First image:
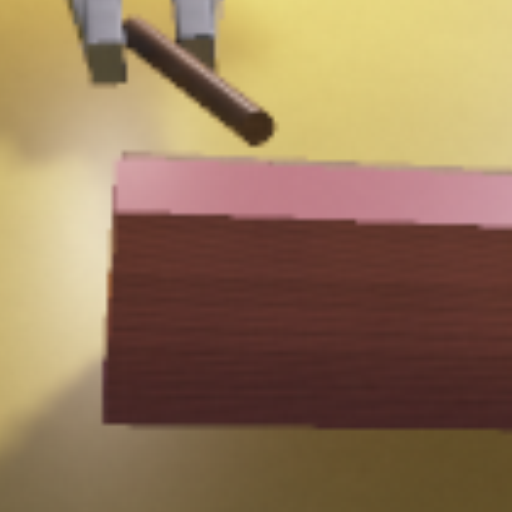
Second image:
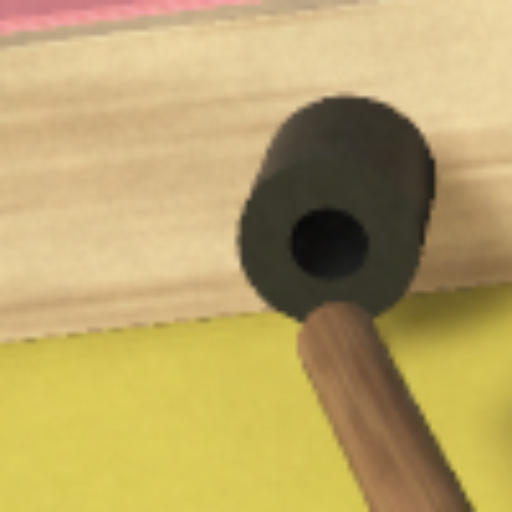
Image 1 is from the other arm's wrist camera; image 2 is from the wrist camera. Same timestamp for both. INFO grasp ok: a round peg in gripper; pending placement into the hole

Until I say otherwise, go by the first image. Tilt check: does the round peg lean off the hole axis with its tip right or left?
right

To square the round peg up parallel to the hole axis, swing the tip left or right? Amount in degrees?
left, 20°

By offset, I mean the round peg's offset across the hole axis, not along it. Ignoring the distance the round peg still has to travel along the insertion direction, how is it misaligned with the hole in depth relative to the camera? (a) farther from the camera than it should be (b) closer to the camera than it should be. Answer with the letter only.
b

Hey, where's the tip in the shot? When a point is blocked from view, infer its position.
[258, 128]

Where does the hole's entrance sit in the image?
[299, 216]

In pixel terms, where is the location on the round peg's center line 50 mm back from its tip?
[152, 46]

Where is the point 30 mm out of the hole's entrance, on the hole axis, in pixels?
[281, 141]

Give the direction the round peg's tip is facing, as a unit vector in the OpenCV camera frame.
[0.50, 0.37, -0.79]

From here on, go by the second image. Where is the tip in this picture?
[335, 339]

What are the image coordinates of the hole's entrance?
[329, 244]

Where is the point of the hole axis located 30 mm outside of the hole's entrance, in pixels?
[280, 400]

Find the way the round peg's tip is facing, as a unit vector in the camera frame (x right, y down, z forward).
[-0.34, -0.29, 0.89]

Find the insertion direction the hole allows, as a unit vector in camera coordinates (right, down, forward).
[0.01, -0.28, 0.96]

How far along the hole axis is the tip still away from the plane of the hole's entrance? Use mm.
27.3 mm

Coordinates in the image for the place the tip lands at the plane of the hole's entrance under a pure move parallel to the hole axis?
[373, 203]

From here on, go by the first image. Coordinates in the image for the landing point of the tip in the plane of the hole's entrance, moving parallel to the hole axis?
[272, 196]
